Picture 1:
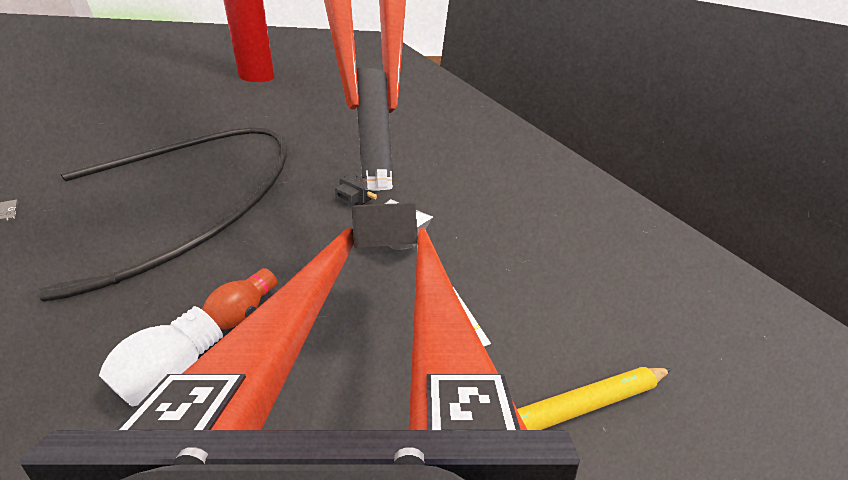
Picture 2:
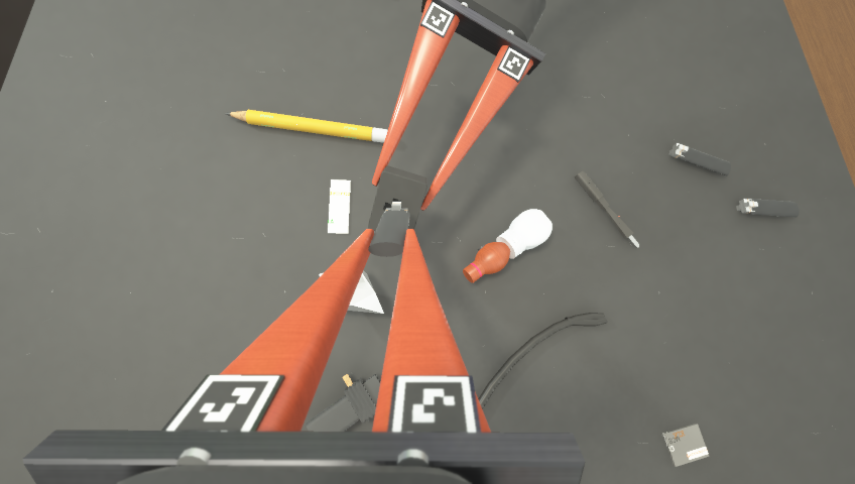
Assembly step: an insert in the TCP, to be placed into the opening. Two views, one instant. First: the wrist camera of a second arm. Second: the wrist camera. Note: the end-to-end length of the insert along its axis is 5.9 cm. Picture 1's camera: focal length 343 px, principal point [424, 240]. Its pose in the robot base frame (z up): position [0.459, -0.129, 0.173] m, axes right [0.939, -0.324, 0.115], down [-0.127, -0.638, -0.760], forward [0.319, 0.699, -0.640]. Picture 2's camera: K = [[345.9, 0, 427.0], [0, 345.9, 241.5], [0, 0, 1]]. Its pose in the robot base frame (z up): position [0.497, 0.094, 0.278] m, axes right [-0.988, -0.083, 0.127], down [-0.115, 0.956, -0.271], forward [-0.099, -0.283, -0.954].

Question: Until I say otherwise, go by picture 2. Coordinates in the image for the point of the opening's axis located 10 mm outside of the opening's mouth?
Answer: [392, 214]
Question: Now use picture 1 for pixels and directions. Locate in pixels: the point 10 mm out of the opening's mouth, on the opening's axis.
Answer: [382, 187]
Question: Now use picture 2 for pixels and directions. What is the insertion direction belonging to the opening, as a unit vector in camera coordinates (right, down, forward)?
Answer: [0.00, -0.37, 0.93]
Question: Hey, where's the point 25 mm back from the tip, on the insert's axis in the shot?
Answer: [393, 225]
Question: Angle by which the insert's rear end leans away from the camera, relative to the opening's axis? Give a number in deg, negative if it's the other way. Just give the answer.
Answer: 0
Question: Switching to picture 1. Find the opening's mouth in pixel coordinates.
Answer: [383, 206]
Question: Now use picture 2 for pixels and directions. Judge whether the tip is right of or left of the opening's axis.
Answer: right
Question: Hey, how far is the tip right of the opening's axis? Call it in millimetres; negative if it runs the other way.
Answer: +2
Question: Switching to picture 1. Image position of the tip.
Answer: [378, 189]
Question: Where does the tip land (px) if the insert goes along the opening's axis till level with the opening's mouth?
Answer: [379, 206]
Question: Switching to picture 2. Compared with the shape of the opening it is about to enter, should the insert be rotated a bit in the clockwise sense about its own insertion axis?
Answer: Yes
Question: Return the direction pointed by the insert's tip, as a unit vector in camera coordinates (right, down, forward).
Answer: [0.00, -0.37, 0.93]
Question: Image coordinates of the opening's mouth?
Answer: [394, 209]
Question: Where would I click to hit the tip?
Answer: [397, 211]
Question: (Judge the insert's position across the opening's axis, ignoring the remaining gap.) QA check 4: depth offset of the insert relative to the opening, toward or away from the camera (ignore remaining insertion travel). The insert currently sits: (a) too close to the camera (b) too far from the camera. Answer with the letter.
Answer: a
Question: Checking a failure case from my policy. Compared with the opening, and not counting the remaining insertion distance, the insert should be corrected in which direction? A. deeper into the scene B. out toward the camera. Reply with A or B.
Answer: A
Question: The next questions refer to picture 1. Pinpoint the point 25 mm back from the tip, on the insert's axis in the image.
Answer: [375, 140]
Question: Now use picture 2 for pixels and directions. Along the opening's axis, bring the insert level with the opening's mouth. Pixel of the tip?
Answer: [398, 207]
